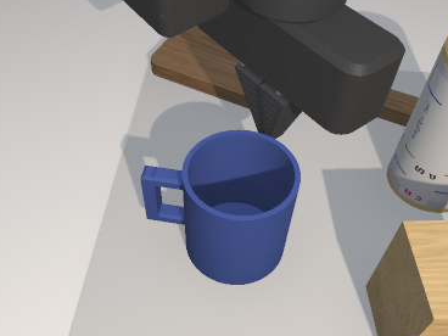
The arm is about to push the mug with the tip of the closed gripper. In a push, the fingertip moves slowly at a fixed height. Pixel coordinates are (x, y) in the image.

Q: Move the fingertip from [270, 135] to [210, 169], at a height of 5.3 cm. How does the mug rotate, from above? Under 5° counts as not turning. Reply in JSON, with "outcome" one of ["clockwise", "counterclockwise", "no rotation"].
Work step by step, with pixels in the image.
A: In the image, it goes mostly left.
The center of mass is at [228, 213]. Projected to the push's height, it's at [229, 196].
The push's line passes above the center of mass.
Pushing left, above the center of mass, turns it counterclockwise.
Answer: {"outcome": "counterclockwise"}
